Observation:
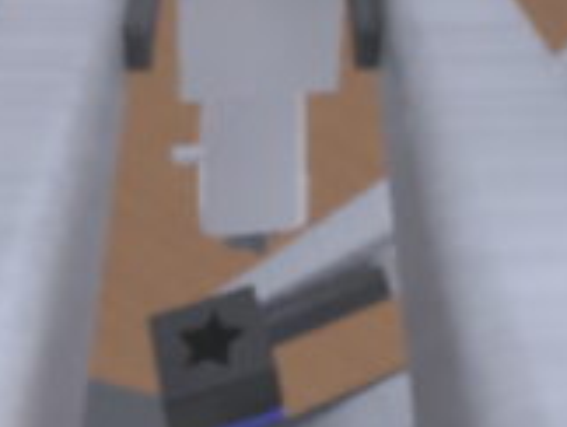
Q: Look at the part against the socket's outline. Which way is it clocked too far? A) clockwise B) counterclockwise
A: A
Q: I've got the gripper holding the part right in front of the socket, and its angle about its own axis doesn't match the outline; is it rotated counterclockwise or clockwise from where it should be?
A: It's rotated 9° clockwise from where it should be.
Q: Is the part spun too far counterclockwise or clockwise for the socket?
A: Clockwise
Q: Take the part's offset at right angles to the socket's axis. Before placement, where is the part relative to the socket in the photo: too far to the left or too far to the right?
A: It's too far to the right.
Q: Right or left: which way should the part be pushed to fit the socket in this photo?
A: It should be pushed to the left.
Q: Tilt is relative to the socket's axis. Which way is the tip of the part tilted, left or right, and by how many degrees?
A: Left, 7 degrees
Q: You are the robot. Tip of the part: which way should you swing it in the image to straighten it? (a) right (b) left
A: a
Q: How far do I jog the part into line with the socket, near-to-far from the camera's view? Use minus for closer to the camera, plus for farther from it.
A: +3 mm
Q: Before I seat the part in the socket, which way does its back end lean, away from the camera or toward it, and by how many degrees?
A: Toward the camera, by 6 degrees.
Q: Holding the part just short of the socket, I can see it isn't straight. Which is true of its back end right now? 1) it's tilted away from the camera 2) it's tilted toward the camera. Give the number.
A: 2
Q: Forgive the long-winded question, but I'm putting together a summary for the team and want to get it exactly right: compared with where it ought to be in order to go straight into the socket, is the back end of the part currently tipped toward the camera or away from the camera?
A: Toward
